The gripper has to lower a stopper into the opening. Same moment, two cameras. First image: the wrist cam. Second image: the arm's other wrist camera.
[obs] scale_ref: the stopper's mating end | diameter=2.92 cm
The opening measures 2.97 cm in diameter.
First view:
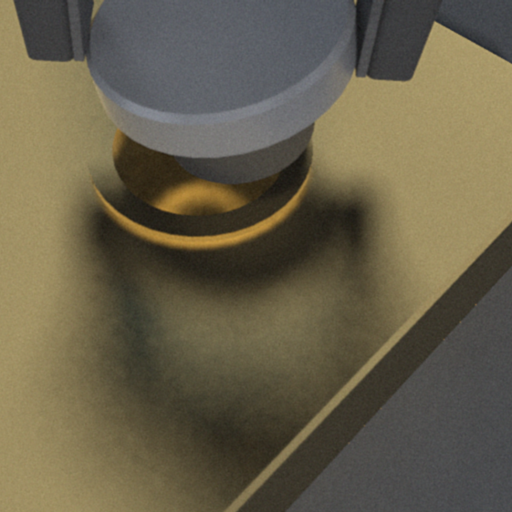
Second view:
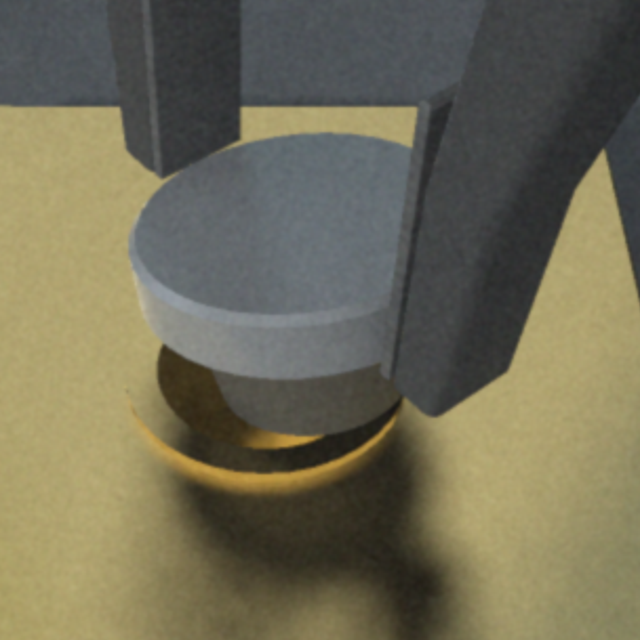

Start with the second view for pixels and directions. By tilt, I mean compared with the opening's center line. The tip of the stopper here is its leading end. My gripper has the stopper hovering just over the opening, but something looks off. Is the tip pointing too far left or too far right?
Too far right.
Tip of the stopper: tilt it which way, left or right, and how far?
5° to the left
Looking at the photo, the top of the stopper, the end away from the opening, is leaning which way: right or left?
left
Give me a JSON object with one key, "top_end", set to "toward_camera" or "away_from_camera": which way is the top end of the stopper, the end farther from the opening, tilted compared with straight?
{"top_end": "away_from_camera"}
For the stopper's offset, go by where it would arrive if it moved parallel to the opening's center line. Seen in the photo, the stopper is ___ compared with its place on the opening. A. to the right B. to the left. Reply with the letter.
A
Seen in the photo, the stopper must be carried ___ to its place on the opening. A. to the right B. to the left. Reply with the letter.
B
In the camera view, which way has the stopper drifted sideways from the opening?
To the right
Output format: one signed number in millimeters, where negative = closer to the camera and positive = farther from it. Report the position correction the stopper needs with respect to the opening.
4
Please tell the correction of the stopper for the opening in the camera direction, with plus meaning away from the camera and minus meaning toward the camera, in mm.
+4 mm
